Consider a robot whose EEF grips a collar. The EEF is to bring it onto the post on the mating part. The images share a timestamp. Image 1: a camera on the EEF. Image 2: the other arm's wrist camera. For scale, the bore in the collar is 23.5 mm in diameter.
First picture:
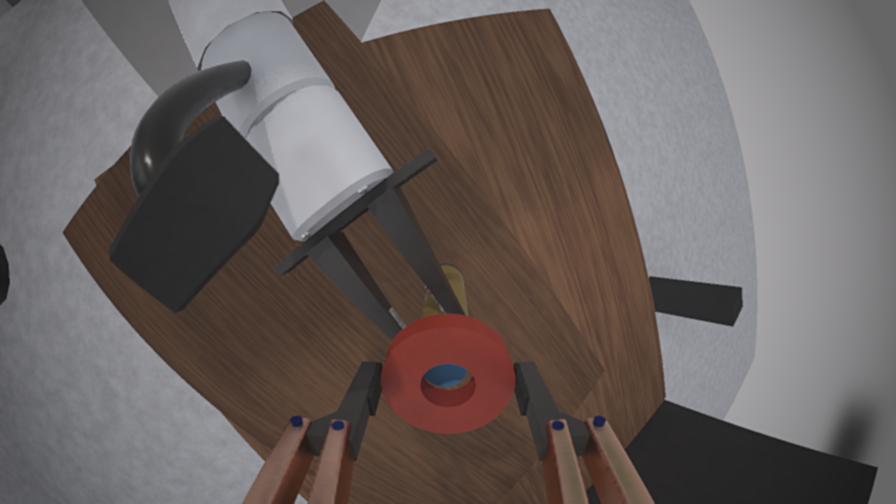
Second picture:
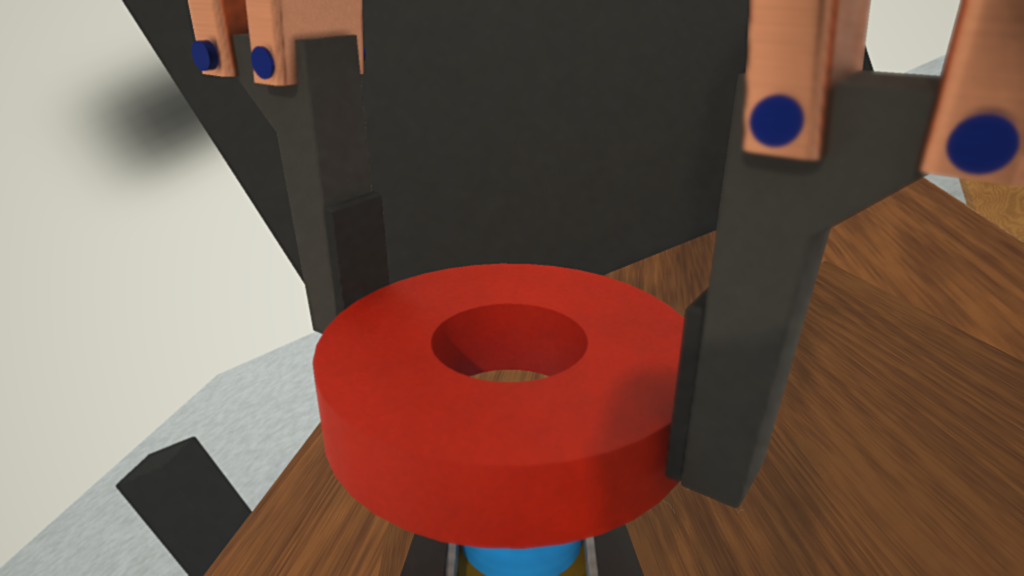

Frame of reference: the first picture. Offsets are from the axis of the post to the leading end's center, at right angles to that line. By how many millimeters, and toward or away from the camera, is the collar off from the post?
1.0 mm toward the camera.
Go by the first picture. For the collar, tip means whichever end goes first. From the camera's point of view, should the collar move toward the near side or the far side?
Toward the far side.
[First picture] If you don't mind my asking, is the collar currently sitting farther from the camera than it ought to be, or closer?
closer
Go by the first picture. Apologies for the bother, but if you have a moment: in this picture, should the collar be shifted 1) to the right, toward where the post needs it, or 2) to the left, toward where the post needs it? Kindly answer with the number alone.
2
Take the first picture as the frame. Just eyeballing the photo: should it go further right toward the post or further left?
It should go further left.
